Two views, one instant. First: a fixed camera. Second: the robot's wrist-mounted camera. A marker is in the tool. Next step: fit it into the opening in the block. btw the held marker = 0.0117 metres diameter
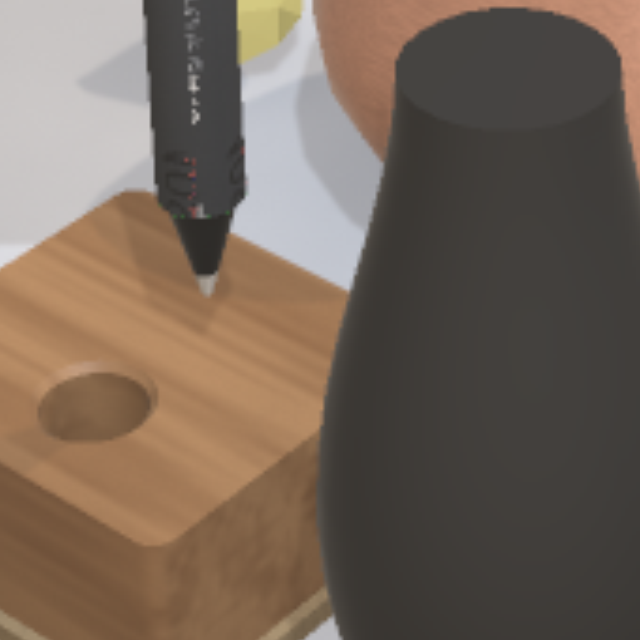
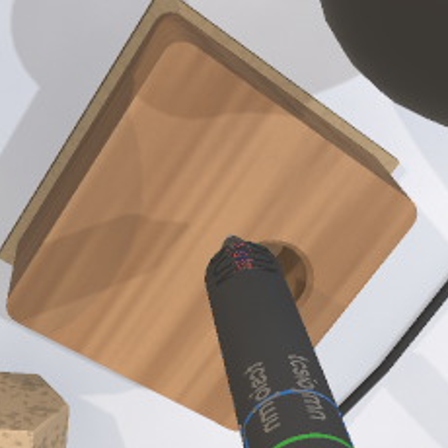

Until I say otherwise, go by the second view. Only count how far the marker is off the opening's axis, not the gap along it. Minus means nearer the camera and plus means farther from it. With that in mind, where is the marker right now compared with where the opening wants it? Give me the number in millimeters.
-16 mm
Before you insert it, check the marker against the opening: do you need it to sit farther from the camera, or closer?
Farther
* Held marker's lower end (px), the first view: (207, 293)
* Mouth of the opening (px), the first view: (93, 401)
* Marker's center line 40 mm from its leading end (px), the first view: (191, 34)
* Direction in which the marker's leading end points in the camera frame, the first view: [0.00, 0.90, 0.44]
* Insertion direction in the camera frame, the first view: [0.00, 0.90, 0.44]
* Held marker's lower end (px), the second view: (230, 236)
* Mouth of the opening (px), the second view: (269, 282)
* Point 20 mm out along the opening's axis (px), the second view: (288, 333)
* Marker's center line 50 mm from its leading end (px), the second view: (281, 397)
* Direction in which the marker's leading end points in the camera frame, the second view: [-0.17, -0.53, 0.83]
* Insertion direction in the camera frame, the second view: [-0.17, -0.53, 0.83]
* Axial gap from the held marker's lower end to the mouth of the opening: 11 mm
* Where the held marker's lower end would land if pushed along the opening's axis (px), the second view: (222, 211)
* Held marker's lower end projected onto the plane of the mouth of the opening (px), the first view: (211, 362)
